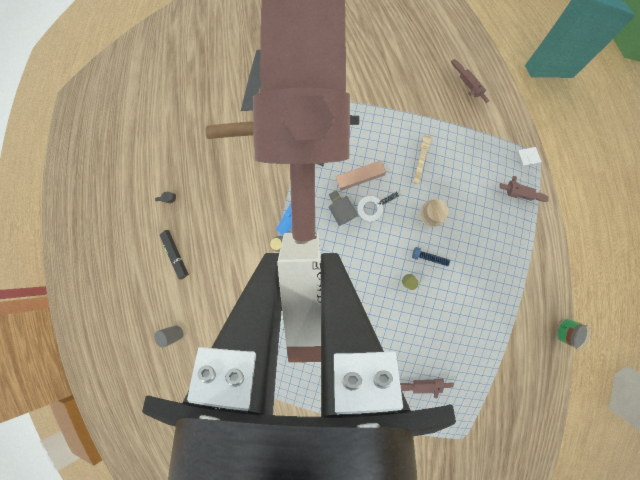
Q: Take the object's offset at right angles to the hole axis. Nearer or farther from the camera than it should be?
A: nearer

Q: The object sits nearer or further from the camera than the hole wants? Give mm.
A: Nearer, 43.1 mm.

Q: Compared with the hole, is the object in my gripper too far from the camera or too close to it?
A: It's too close to the camera.
